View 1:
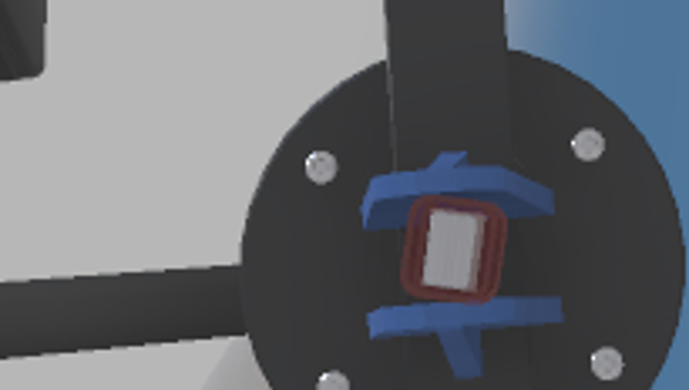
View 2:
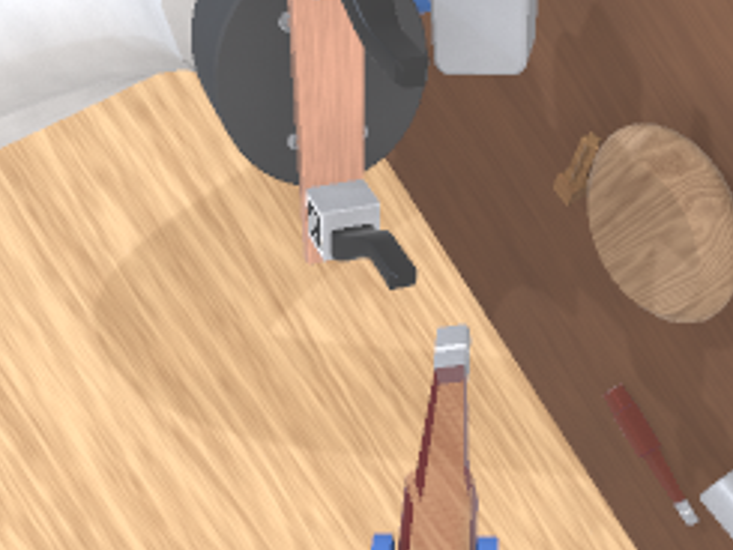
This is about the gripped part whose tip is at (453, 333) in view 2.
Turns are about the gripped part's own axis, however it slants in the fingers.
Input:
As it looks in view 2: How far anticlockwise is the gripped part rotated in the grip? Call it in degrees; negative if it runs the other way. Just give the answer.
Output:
12.1

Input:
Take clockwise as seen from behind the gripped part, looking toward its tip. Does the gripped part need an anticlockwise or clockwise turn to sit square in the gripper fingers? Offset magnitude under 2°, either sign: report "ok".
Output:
clockwise
